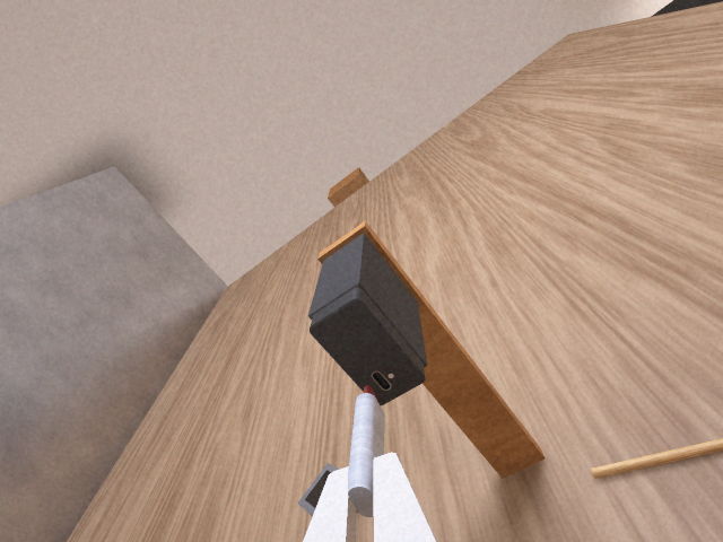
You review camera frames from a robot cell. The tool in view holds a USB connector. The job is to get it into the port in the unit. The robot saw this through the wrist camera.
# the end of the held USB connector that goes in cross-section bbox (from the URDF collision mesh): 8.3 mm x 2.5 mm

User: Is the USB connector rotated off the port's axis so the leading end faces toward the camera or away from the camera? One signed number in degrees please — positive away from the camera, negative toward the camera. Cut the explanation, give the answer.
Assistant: -1
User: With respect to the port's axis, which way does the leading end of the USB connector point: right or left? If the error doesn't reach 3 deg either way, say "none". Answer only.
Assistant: none
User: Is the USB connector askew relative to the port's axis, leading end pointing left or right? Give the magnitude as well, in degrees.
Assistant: right, 1 deg
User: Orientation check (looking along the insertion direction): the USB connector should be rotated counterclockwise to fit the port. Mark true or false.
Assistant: True
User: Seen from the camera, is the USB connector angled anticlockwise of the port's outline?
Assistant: No
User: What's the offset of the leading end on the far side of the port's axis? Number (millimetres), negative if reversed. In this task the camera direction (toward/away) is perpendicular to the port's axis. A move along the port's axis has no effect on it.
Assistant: 0.0
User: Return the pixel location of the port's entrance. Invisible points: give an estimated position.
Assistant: [381, 380]
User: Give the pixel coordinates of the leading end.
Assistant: [371, 393]
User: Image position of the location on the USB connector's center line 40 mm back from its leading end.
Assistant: [365, 490]
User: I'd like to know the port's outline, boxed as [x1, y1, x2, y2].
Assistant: [372, 372, 390, 389]
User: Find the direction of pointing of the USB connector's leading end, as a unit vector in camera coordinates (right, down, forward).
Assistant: [0.06, -0.43, 0.90]
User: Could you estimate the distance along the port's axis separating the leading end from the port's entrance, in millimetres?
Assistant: 7.2 mm
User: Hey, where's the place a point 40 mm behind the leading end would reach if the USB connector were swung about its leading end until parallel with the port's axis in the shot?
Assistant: [368, 488]
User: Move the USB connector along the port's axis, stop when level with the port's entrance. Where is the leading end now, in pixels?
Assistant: [371, 380]
